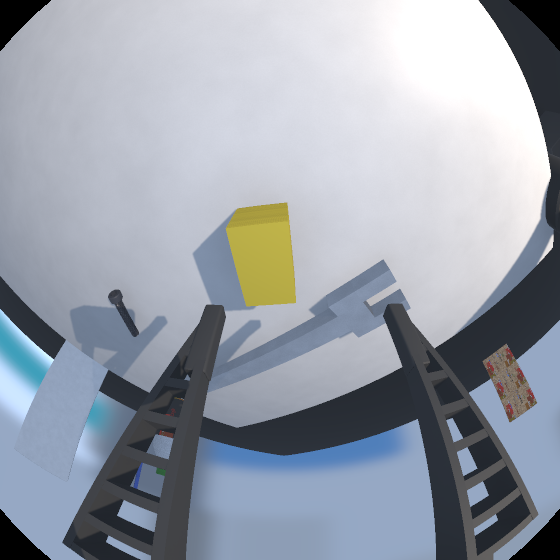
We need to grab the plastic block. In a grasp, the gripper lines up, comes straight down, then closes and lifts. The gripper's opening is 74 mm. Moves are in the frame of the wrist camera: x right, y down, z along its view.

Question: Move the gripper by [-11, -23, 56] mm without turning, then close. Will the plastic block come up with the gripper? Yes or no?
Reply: Yes
